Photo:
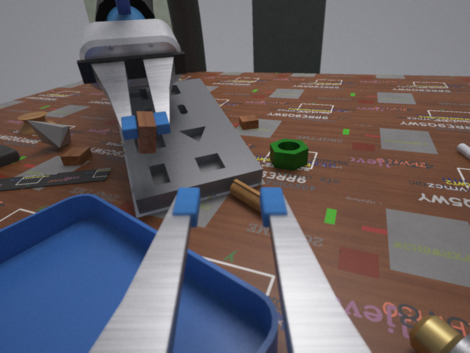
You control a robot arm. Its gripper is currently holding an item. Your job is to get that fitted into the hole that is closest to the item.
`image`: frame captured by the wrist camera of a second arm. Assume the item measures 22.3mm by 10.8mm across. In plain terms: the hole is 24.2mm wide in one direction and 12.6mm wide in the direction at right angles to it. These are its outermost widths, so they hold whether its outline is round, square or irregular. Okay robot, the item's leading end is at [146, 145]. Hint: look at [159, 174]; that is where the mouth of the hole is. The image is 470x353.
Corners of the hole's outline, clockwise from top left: [148, 166], [164, 163], [170, 182], [154, 186]
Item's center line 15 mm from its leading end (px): [146, 126]
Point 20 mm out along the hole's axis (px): [155, 154]
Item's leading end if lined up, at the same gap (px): [153, 140]
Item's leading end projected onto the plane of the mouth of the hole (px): [153, 178]

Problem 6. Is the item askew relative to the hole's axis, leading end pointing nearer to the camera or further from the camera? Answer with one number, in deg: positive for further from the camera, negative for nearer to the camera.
-4

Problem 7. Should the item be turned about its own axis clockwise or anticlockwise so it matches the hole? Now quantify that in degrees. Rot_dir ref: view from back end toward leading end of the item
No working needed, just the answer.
Anticlockwise, 4°

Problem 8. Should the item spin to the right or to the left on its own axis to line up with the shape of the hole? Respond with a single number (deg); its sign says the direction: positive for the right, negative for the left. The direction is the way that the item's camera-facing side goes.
4

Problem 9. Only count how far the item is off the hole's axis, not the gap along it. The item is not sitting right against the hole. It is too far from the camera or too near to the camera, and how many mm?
Too near to the camera, by 4.1 mm.

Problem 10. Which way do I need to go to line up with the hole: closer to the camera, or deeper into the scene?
Deeper into the scene.

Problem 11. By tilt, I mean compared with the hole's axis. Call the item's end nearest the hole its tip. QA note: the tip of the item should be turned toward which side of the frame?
Right
